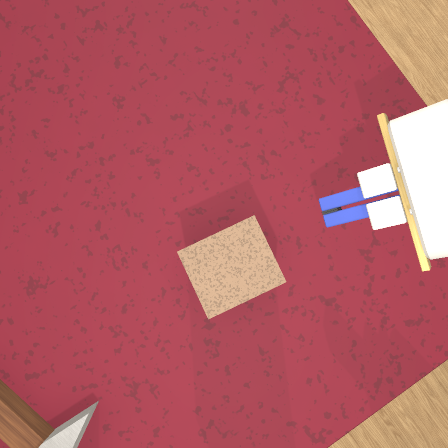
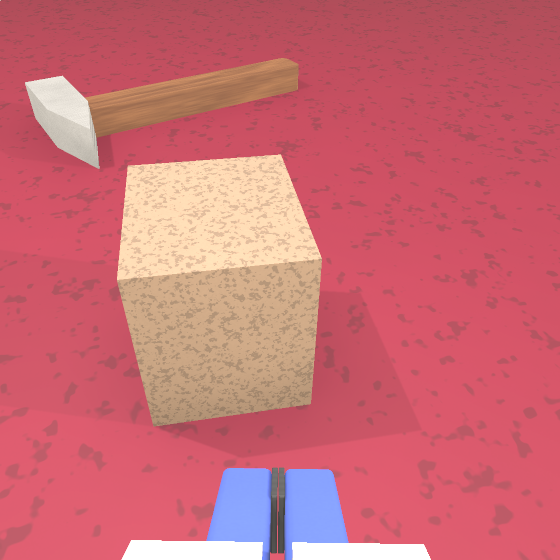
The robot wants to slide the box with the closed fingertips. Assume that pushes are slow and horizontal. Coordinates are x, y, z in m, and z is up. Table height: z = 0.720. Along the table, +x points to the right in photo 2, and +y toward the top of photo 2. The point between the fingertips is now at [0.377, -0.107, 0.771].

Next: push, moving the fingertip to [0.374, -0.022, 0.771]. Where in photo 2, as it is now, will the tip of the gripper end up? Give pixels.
[269, 275]

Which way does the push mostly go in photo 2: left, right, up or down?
up

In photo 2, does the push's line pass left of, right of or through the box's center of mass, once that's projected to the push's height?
Right of it

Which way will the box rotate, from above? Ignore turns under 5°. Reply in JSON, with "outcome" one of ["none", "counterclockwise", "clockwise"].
{"outcome": "counterclockwise"}
